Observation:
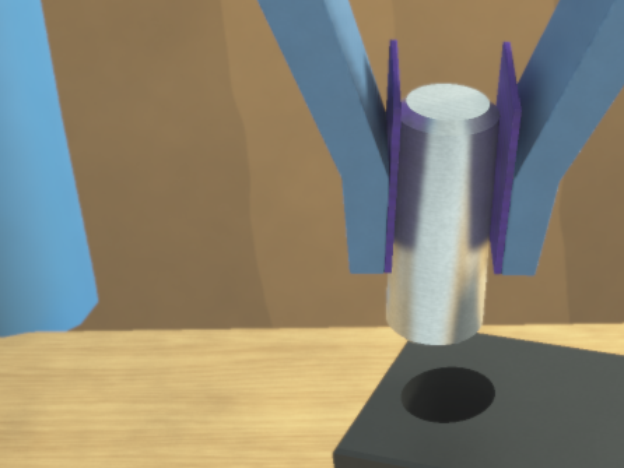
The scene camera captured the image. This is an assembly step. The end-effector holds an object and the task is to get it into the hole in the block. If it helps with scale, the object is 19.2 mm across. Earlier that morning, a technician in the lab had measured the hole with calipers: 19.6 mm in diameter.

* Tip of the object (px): (433, 325)
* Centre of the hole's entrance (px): (447, 394)
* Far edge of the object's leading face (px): (432, 304)
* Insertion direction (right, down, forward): [0.08, 0.86, 0.51]
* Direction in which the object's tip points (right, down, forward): [-0.04, 0.85, 0.53]

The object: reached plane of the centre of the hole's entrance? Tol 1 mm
No
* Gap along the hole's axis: 18 mm
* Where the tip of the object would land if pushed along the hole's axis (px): (439, 400)
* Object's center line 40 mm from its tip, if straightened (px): (419, 146)

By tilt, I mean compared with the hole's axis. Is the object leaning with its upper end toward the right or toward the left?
Its upper end is leaning toward the right.

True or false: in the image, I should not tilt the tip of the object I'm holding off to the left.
True

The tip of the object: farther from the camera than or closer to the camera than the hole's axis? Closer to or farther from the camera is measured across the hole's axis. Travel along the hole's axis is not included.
Closer

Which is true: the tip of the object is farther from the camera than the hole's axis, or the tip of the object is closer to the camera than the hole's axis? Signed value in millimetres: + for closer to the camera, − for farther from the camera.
2

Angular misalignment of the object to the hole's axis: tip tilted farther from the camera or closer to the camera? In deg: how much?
Farther, 1°
